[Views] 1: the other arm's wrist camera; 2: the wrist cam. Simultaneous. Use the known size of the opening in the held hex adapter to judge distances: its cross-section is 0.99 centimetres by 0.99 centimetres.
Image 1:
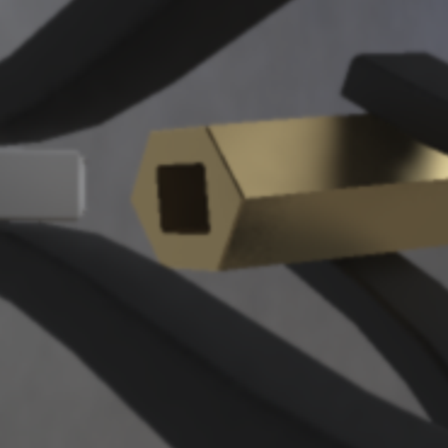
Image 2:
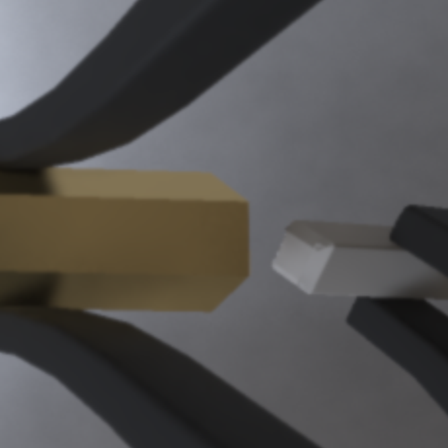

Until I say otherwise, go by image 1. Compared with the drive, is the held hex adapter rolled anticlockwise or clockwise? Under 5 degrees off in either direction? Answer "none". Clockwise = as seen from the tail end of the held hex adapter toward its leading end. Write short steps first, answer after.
Across its leading end, its midline runs from (176, 128) to (188, 269)
Matched to the drive, that would run from (176, 128) to (188, 269)
So it's rolled about 0°
So: none
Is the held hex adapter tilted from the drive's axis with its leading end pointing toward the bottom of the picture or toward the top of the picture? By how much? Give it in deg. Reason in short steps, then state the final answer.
Leading end at (182, 199)
30 mm back along its center line: (359, 181)
If it were straight, that would be at (381, 201)
The difference has a component of 19.4 px toward the top of the picture
At about 6.96 px/mm, that's 19.4 / 6.96 = 2.8 mm
Its tail end leans asin(2.8 / 30) = 5° that way, so its leading end points toward the bottom of the picture
So: Down, 5 degrees
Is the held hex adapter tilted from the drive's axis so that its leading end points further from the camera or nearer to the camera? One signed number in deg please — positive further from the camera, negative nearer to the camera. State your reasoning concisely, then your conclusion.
Leading end at (182, 199)
30 mm back along its center line: (359, 181)
If it were straight, that would be at (381, 201)
The difference has a component of 20.0 px further from the camera
At about 5.22 px/mm, that's 20.0 / 5.22 = 3.8 mm
Its tail end leans asin(3.8 / 30) = 7° that way, so its leading end points nearer to the camera
So: -7
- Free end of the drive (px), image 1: (73, 186)
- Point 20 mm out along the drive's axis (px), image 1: (210, 188)
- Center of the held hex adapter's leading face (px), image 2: (212, 241)
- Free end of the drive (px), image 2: (293, 255)
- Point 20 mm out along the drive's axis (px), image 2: (189, 249)
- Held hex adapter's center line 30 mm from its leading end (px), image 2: (32, 237)
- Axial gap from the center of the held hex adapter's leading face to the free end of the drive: 16.0 mm
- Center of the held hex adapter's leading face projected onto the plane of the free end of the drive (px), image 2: (295, 246)
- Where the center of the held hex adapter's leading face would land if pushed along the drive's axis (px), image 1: (72, 197)
